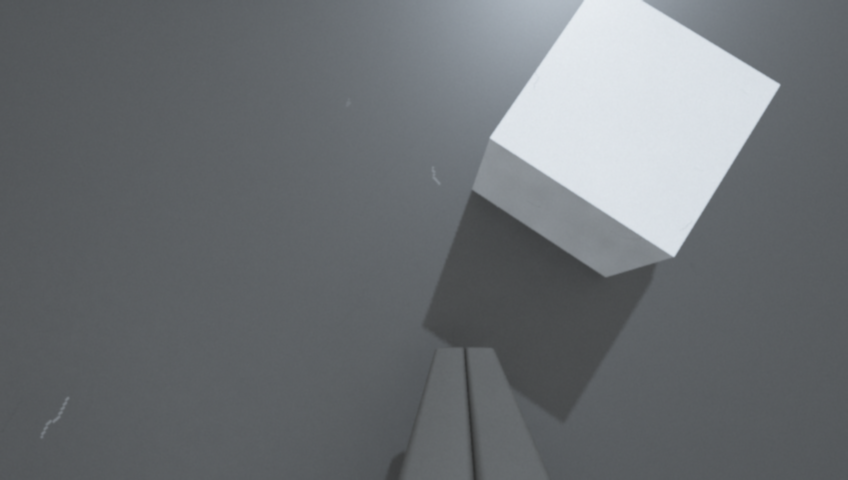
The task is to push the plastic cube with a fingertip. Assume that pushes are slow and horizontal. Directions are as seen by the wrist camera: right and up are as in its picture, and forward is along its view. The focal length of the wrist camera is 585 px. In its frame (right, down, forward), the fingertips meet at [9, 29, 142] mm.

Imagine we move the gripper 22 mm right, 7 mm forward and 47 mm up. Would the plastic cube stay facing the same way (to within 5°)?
No

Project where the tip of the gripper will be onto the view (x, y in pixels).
[547, 171]

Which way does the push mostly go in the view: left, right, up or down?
up
